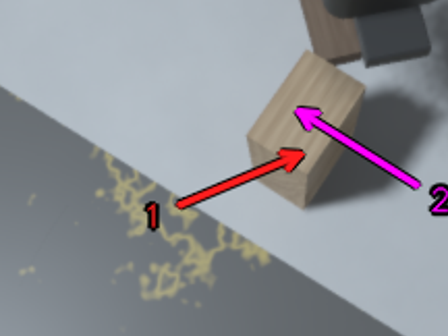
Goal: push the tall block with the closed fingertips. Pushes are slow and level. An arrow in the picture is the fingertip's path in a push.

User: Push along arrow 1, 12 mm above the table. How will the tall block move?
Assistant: It slides along with almost no turn.
